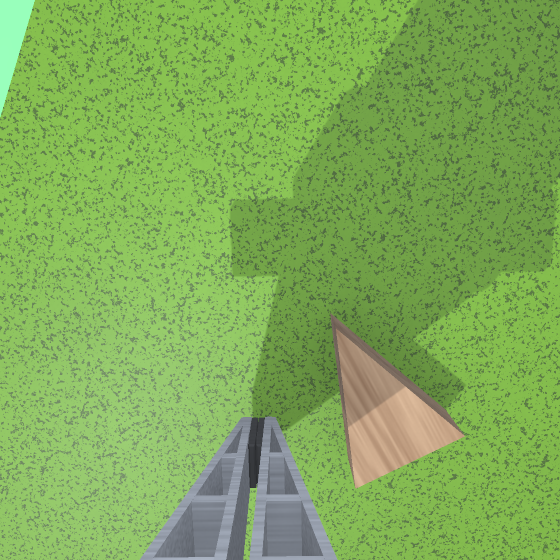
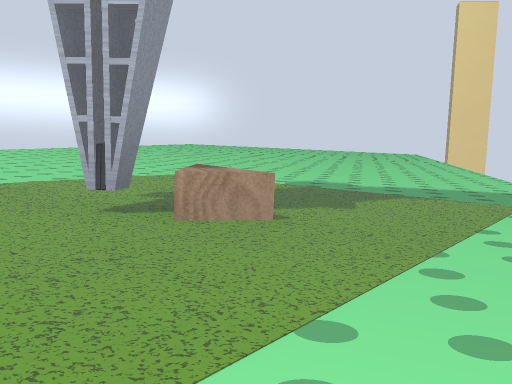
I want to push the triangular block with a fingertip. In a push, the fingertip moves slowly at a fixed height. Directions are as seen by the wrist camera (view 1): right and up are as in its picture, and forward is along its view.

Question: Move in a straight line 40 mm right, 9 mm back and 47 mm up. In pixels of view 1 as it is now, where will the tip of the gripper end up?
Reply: (382, 299)

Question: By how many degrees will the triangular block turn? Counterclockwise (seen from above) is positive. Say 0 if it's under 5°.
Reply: -35

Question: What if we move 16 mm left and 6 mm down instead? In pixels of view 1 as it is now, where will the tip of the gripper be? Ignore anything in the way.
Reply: (212, 454)
